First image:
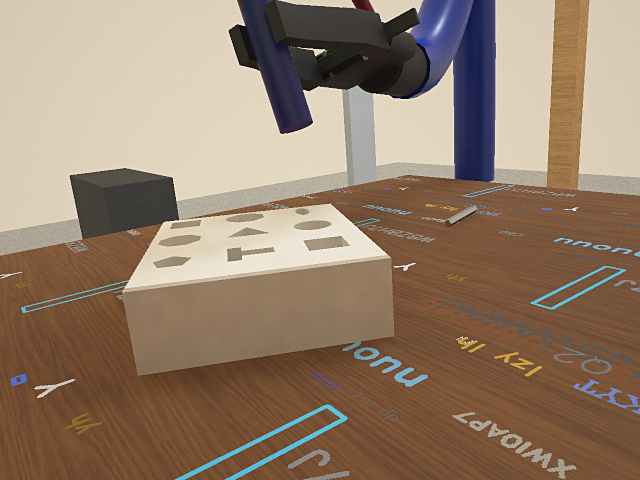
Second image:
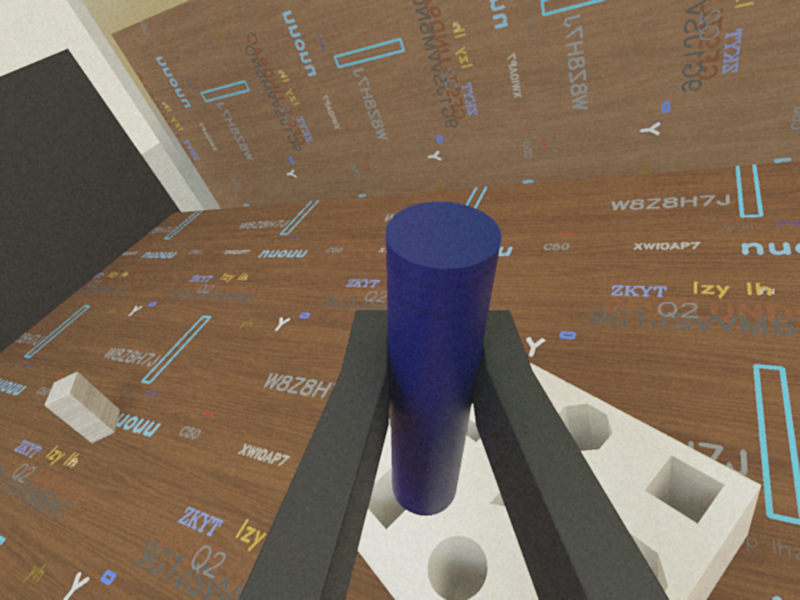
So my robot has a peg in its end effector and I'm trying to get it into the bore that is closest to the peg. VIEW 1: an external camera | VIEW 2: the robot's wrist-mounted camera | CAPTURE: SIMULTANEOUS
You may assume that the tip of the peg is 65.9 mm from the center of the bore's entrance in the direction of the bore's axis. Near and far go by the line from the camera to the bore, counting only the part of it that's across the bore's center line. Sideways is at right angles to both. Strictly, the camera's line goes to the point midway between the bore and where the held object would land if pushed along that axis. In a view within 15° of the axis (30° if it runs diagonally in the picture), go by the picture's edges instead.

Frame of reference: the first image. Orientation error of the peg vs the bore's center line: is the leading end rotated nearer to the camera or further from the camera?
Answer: Nearer
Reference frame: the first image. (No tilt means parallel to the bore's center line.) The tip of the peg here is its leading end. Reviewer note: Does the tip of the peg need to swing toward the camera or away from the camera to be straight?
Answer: The tip needs to swing 13° away from the camera.
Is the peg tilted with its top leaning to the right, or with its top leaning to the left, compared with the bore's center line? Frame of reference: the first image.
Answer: Left
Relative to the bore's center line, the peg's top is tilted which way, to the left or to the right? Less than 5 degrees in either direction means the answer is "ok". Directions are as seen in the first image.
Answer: Left
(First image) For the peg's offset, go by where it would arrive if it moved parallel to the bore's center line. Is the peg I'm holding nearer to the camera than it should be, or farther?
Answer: It's farther than it should be.
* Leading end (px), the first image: (296, 127)
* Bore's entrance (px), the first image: (312, 225)
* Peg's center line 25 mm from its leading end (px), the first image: (284, 90)
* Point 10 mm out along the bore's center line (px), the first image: (311, 210)
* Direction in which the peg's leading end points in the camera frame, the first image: [0.31, 0.95, 0.04]
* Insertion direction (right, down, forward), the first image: [0.08, 0.96, 0.26]
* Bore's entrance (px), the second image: (457, 567)
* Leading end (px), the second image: (424, 483)
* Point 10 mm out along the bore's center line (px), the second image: (451, 557)
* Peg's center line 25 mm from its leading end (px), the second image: (427, 445)
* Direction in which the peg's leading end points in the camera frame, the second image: [0.00, 0.73, 0.68]
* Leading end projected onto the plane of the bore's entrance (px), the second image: (467, 560)
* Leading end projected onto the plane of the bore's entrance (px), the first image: (305, 225)
